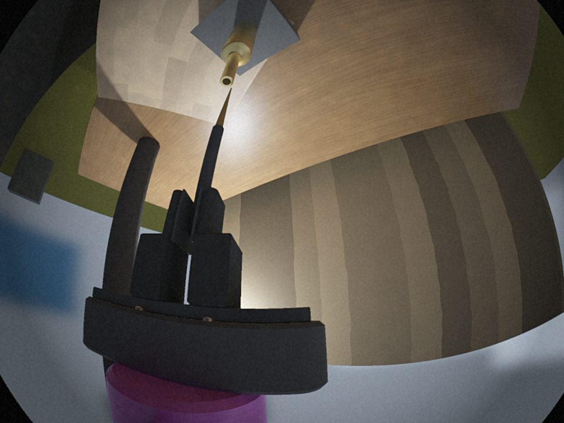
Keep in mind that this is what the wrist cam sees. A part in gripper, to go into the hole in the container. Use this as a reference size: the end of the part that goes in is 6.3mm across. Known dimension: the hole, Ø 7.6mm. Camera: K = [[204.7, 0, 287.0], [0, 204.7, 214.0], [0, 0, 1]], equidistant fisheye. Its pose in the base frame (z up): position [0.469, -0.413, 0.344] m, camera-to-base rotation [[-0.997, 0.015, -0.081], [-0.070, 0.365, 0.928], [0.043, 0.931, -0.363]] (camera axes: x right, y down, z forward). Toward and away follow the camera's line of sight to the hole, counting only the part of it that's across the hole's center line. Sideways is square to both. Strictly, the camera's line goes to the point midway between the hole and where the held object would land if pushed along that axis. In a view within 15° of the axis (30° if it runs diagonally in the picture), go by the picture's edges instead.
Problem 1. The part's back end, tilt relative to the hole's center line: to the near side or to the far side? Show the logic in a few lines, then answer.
Tip at (231, 88)
50 mm back along its center line: (218, 127)
If it were straight, that would be at (222, 126)
The difference has a component of 1.4 px to the far side
At about 0.98 px/mm, that's 1.4 / 0.98 = 1.4 mm
Its back end leans asin(1.4 / 50) = 2° that way, so its tip points to the near side
Final answer: far side
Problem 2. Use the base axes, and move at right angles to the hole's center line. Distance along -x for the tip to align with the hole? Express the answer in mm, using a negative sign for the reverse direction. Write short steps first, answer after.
Move right ≈ -5.7 mm, along [-0.94, 0.35, 0.00]
Move to the far side ≈ -5.6 mm, along [0.35, 0.94, 0.00]
x: -5.7 × -0.94 + -5.6 × 0.35 = 3.4 mm
Final answer: -3.4
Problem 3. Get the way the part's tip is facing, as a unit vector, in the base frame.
[-0.05, -0.01, -1.00]
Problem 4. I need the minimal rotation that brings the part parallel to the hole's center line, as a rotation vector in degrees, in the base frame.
[1, -3, 0]
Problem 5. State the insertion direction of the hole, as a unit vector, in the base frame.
[0.00, 0.00, -1.00]
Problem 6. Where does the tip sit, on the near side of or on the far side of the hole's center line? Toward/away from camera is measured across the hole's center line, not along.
far side
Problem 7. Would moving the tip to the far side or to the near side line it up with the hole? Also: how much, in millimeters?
5.6 mm to the near side
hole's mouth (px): (226, 81)
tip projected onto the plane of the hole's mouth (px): (231, 88)
